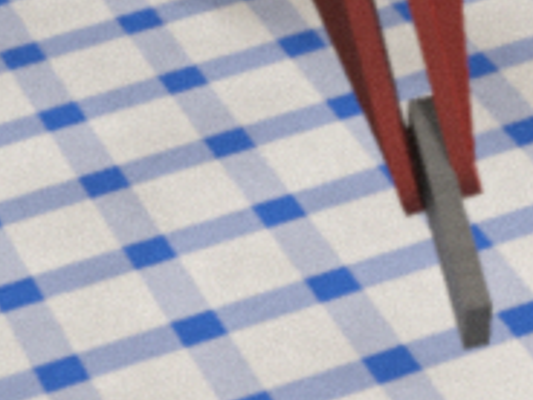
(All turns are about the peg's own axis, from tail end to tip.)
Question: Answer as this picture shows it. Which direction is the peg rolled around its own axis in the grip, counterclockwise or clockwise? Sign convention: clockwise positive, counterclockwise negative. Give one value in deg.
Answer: 15.1
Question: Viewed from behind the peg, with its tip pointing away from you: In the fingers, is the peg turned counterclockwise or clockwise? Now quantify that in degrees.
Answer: 15.1° counterclockwise
